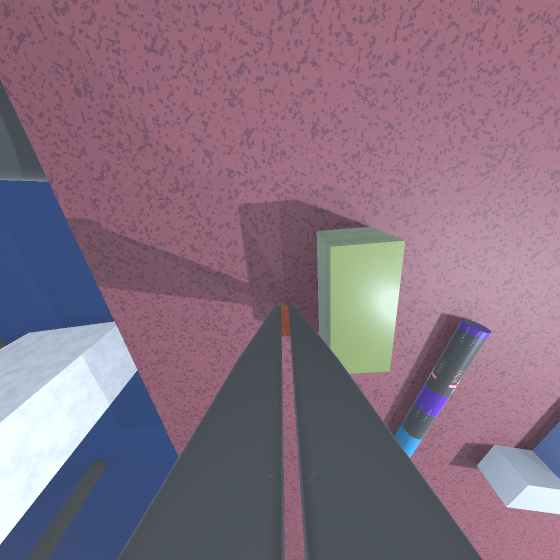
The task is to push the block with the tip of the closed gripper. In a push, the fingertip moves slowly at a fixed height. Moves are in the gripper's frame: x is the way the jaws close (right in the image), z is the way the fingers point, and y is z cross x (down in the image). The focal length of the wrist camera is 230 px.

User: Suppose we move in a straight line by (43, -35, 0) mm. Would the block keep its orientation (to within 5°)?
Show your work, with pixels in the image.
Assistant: The push goes from (284, 309) to (356, 254).
In the image, it goes mostly right.
The center of mass is at (351, 298). Projected to the push's height, it's at (345, 288).
The push's line passes above the center of mass.
Pushing right, above the center of mass, turns it clockwise.
Answer: No
